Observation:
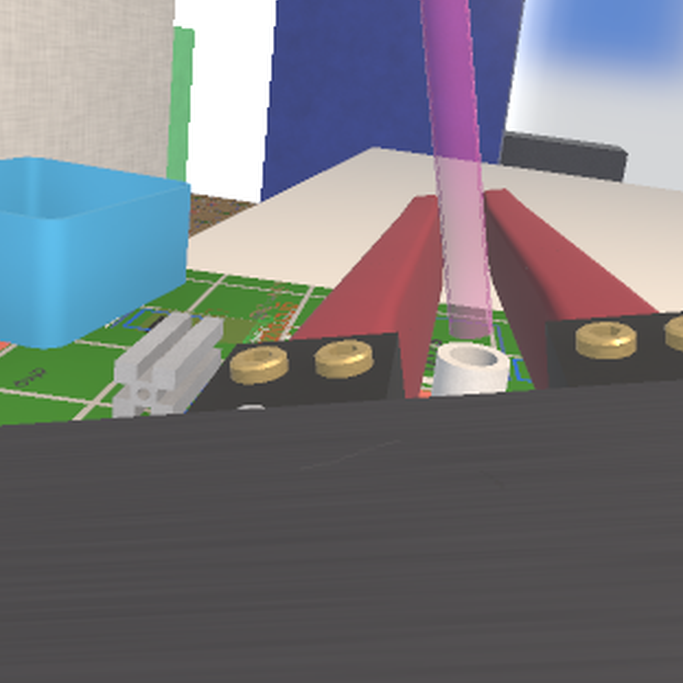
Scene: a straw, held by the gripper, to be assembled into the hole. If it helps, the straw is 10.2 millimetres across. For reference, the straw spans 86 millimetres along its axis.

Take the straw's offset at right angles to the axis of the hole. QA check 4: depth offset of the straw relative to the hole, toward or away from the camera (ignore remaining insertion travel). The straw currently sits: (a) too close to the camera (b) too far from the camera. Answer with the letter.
a
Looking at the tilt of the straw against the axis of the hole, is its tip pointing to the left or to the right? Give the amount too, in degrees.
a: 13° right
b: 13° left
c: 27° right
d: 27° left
a
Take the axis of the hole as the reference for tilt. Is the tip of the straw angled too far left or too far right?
Too far right
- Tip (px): (471, 331)
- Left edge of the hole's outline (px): (449, 352)
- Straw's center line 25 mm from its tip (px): (462, 227)
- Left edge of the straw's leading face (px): (449, 332)
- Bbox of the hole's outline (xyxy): [449, 346, 497, 366]
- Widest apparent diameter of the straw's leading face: 44 px
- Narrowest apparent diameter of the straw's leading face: 15 px
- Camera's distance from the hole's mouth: 18.5 cm
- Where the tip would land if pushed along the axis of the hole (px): (466, 361)
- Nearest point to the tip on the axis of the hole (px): (478, 326)
